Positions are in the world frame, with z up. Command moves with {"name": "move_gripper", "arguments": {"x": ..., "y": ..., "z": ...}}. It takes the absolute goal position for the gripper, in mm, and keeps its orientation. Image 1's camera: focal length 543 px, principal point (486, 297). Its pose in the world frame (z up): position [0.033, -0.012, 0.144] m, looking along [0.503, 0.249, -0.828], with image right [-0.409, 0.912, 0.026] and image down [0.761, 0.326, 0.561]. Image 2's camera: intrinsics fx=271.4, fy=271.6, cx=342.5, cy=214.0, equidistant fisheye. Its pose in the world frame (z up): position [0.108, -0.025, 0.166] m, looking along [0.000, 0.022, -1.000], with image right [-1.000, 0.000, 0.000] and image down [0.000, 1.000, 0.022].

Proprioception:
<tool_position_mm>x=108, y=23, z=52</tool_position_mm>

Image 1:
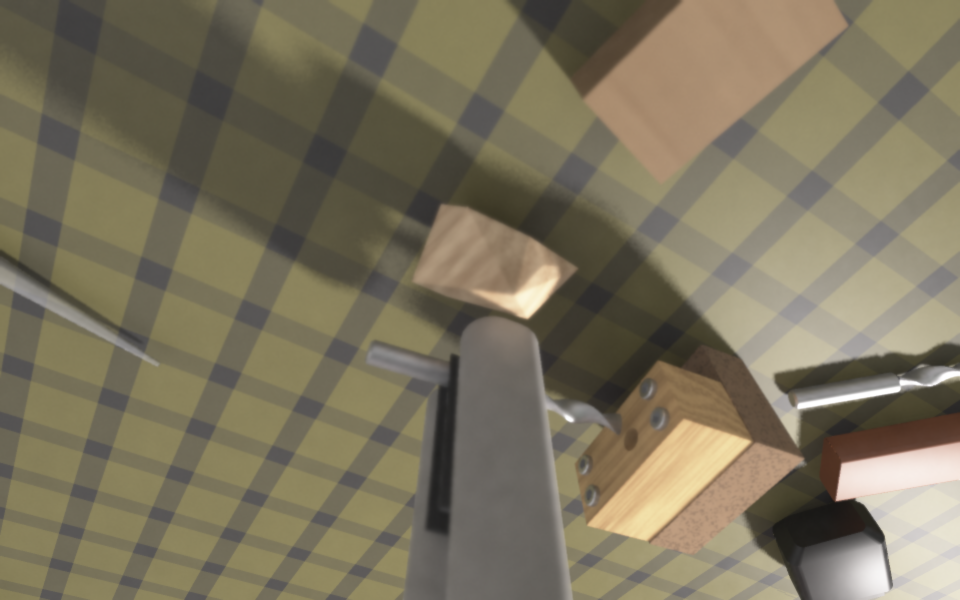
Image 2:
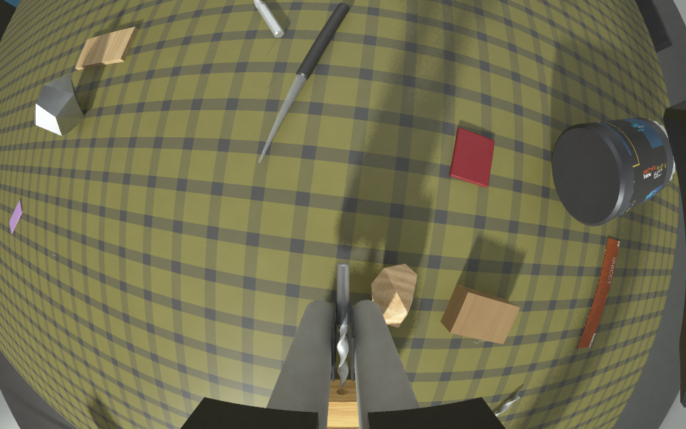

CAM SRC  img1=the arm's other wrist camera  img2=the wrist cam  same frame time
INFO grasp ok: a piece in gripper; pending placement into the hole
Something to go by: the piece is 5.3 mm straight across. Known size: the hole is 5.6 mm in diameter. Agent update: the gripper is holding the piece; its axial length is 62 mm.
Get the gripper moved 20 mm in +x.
{"name": "move_gripper", "arguments": {"x": 128, "y": 23, "z": 52}}

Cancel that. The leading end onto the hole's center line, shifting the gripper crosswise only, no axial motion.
{"name": "move_gripper", "arguments": {"x": 108, "y": 23, "z": 55}}
